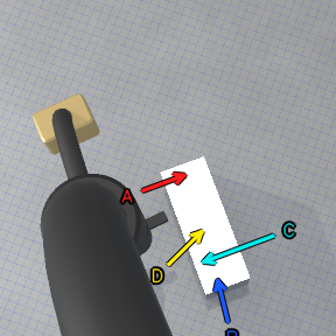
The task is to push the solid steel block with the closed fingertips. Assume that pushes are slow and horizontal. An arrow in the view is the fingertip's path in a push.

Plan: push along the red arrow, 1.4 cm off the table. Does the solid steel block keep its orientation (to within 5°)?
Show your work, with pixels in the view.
The push goes from (142, 190) to (184, 175).
In the view, it goes mostly right.
The center of mass is at (205, 229).
The push's line passes above the center of mass.
Pushing right, above the center of mass, turns it clockwise.
Answer: No
